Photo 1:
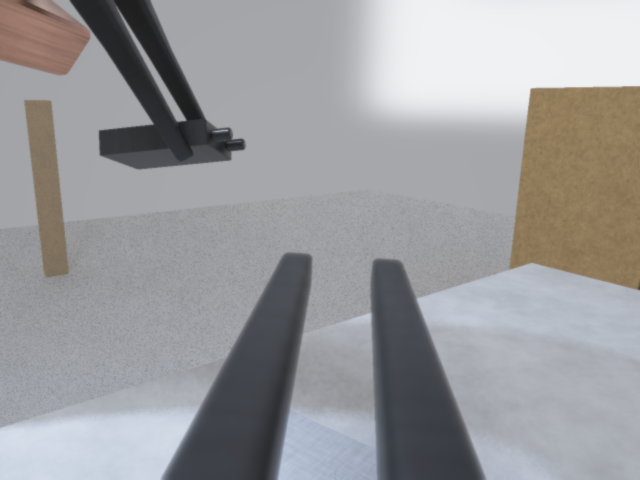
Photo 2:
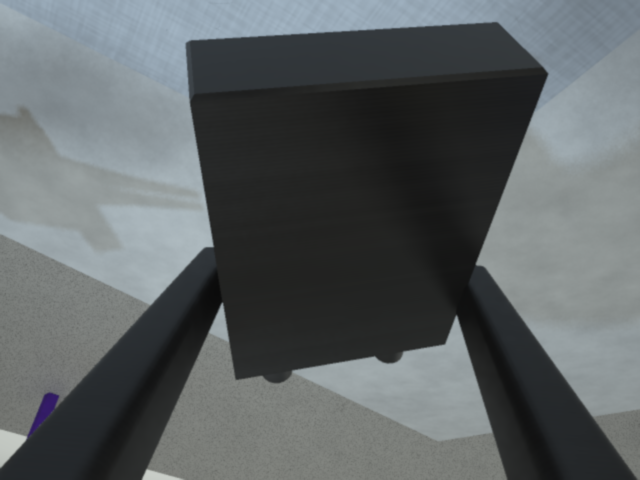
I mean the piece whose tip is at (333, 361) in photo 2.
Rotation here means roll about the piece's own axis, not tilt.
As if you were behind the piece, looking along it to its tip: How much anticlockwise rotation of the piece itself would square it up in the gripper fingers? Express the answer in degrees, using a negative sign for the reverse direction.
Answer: -16.5
